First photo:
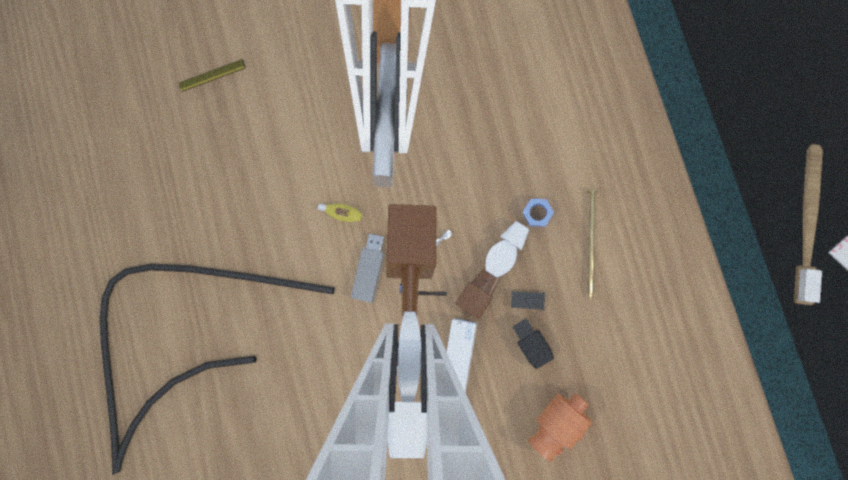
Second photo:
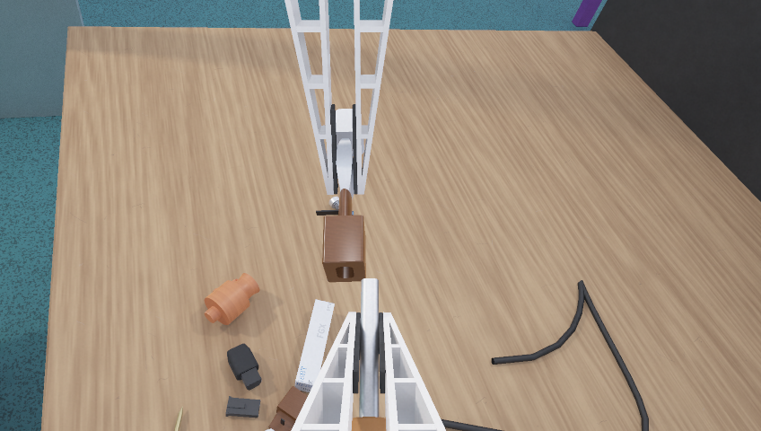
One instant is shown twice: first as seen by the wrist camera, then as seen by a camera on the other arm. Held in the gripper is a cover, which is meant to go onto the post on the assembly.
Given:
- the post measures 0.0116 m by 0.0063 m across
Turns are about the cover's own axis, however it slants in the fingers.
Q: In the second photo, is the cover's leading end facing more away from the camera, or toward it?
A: Toward
